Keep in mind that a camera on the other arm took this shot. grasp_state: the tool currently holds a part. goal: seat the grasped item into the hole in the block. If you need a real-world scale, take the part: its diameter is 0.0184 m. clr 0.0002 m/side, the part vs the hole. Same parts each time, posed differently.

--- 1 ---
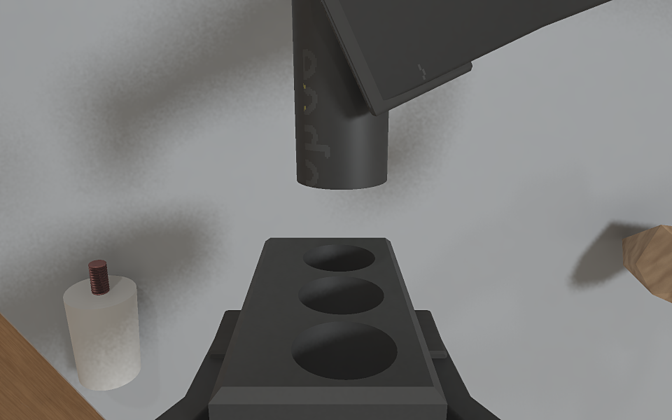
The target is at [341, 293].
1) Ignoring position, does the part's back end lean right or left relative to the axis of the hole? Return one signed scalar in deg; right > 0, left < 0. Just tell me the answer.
-1
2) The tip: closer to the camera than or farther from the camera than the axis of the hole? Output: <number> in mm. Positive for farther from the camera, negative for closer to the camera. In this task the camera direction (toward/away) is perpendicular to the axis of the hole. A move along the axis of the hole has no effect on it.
0.0
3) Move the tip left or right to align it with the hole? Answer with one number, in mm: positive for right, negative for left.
0.0
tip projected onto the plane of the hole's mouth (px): [340, 293]

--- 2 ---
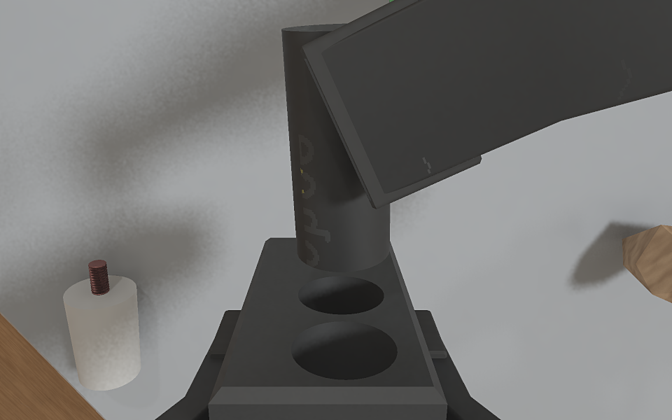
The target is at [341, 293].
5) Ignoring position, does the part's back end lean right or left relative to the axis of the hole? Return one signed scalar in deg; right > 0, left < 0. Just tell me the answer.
-2
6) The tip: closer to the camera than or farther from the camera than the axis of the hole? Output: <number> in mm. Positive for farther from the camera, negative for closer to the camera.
-6.5
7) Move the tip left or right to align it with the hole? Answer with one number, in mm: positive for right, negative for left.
-0.4
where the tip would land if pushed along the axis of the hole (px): [342, 307]

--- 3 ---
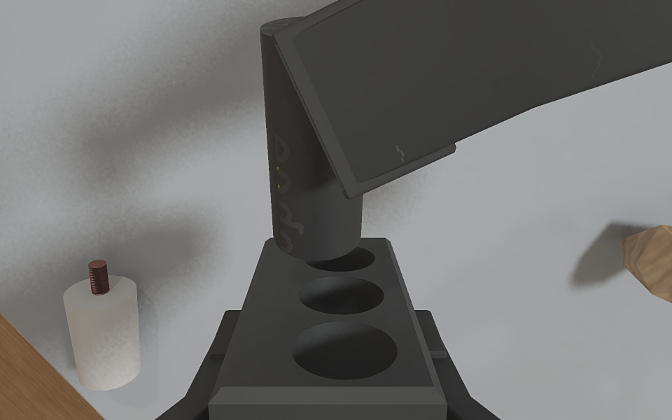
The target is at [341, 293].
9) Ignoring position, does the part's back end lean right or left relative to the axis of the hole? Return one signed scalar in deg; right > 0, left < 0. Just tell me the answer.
0
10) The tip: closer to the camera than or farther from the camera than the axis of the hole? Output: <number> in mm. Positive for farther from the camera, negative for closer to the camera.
-0.6
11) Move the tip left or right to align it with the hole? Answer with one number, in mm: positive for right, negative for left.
5.1
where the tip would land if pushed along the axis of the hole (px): [317, 295]

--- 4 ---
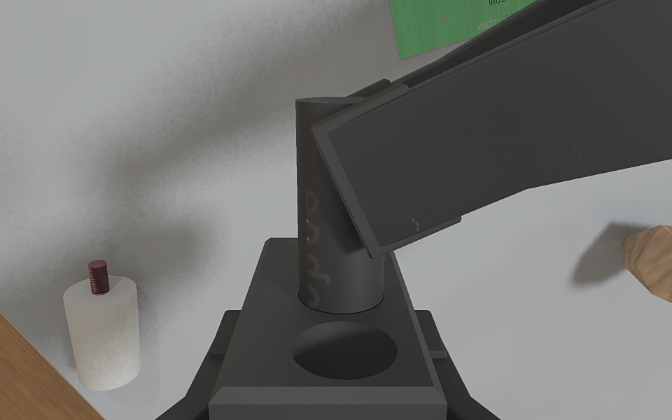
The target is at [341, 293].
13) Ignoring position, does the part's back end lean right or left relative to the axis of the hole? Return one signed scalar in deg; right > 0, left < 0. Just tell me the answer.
0
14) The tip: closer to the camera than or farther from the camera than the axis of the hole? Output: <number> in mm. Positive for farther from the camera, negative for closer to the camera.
0.0
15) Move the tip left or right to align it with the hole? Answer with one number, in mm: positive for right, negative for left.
0.0
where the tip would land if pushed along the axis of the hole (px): [341, 293]

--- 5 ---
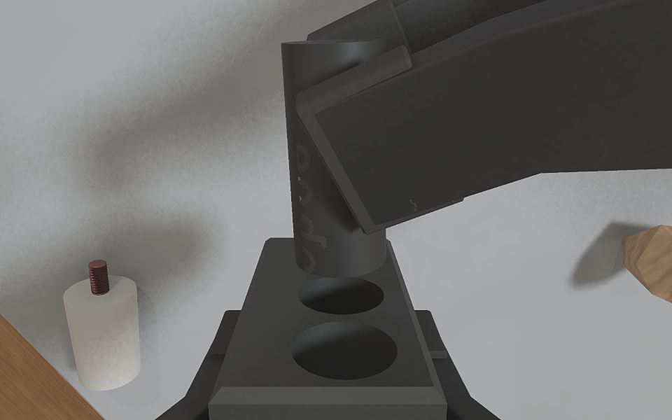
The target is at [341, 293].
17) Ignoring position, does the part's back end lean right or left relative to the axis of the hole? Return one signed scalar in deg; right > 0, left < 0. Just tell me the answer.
-2
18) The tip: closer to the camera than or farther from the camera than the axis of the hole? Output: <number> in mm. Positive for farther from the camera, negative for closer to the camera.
-5.0
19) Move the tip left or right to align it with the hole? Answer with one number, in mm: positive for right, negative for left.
0.2
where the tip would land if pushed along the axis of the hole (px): [340, 304]

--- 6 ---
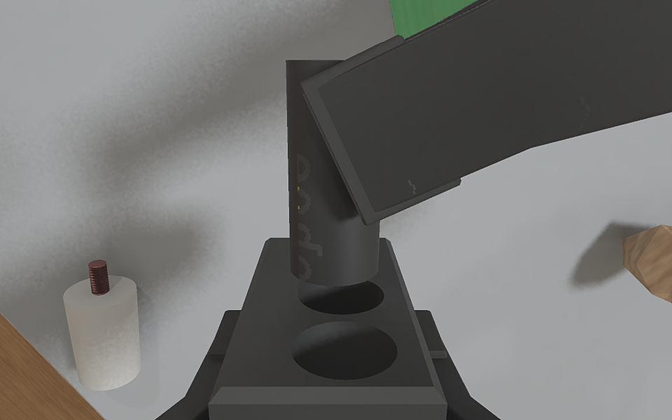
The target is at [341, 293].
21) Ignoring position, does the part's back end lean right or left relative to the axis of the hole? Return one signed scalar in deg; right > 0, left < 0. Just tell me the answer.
0
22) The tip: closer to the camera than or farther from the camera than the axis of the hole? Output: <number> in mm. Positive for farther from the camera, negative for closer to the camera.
-2.8
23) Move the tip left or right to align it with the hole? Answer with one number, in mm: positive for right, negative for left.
1.5
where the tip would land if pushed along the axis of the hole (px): [334, 299]

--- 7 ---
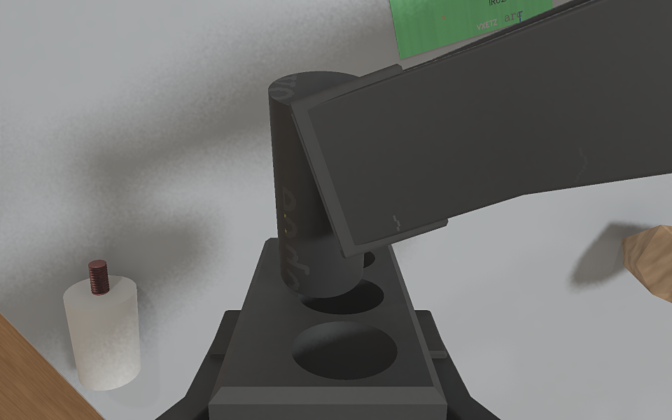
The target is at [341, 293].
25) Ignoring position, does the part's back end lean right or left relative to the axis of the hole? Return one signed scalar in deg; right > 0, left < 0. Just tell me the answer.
0
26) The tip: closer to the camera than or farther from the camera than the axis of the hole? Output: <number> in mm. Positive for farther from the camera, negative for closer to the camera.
2.9
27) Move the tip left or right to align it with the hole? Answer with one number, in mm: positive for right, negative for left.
4.3
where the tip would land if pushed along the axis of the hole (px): [321, 288]

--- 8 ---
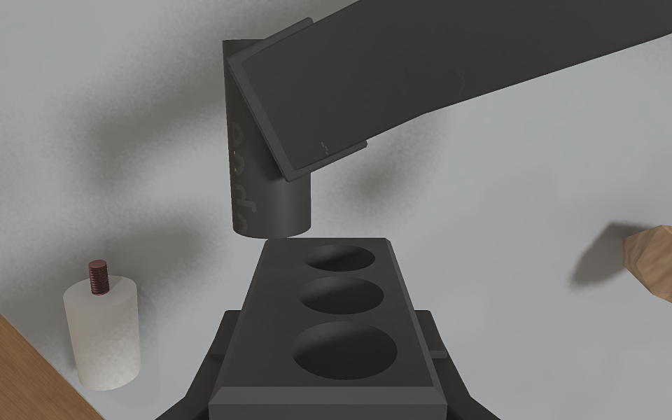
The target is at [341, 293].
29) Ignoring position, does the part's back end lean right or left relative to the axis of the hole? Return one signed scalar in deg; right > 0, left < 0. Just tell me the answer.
0
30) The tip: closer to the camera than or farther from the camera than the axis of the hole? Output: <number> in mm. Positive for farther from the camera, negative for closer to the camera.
13.6
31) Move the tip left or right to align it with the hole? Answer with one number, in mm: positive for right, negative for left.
15.4
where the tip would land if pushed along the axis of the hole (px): [273, 270]
